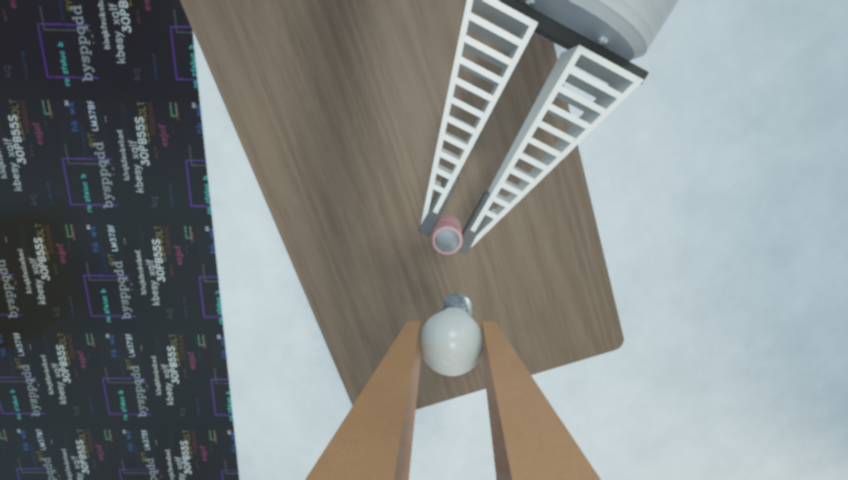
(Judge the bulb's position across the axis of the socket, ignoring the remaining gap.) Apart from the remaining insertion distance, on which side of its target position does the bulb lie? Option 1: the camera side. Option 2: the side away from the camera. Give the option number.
2

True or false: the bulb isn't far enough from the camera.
False

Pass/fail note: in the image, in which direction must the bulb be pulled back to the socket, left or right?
Left

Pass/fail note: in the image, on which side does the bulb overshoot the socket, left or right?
Right

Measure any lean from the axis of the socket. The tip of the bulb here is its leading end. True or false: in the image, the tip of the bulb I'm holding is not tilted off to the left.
True

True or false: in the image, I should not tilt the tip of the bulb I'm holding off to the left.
False
